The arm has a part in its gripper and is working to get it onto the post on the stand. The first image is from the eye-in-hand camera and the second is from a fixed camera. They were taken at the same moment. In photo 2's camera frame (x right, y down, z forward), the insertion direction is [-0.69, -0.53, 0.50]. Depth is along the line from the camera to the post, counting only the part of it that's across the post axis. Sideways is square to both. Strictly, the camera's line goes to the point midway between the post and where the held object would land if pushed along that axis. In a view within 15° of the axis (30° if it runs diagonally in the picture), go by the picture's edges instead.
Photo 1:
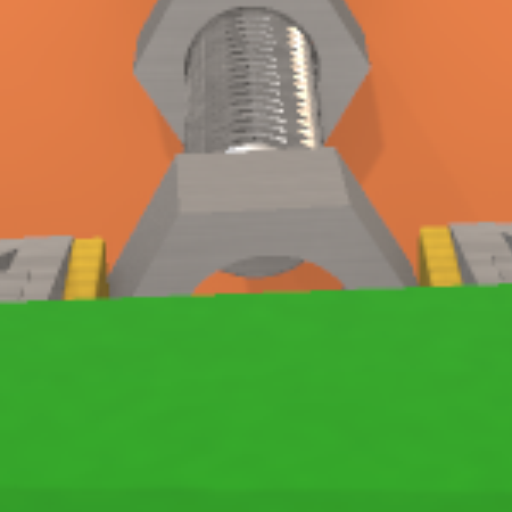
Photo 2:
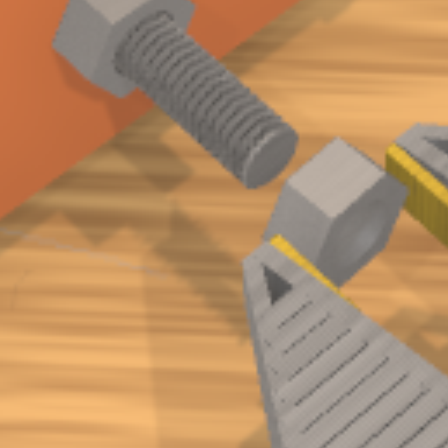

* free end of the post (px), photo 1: (256, 214)
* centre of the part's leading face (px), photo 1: (260, 270)
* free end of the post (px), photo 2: (271, 159)
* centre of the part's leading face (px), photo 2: (311, 195)
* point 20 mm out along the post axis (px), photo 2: (379, 257)
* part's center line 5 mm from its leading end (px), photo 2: (339, 217)
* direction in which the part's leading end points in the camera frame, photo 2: [-0.72, -0.49, 0.49]
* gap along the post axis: 7 mm
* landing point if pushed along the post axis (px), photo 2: (272, 159)
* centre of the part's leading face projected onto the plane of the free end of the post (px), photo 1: (258, 216)

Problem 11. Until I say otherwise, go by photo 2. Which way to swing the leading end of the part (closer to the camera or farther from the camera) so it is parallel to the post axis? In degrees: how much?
0 degrees

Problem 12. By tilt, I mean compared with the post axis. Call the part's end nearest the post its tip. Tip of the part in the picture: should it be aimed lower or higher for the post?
higher

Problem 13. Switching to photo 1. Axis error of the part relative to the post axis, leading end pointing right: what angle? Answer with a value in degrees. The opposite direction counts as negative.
-3

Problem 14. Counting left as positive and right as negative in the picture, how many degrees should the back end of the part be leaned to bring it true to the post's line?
3°
